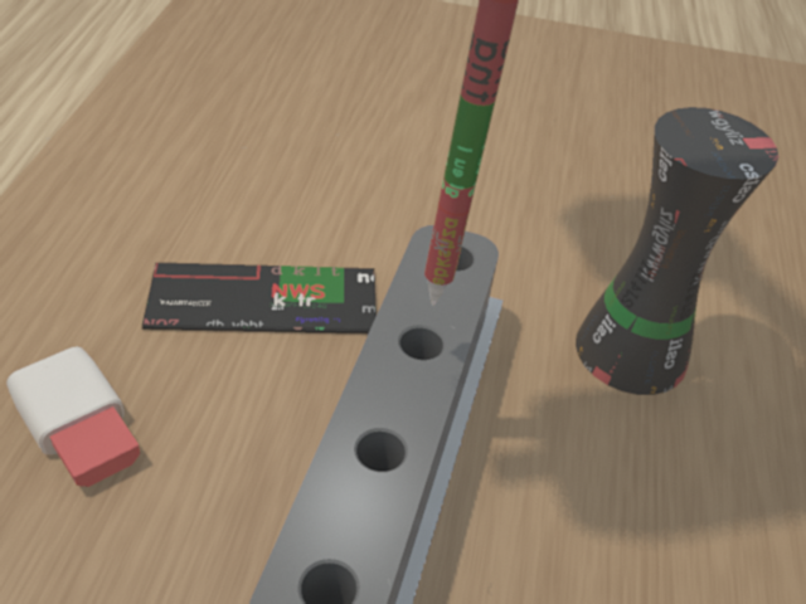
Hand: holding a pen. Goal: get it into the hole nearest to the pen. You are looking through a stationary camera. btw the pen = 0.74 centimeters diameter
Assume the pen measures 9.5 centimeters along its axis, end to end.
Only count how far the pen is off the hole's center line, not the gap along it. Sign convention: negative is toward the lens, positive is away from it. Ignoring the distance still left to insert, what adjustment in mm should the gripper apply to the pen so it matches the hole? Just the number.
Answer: 3.2
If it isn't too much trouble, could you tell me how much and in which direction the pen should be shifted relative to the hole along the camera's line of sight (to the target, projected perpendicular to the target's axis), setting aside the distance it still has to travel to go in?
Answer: 3.2 mm away from the camera
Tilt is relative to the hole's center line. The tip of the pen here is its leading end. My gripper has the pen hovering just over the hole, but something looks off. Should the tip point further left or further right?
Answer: Further right.
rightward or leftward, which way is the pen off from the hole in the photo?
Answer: rightward
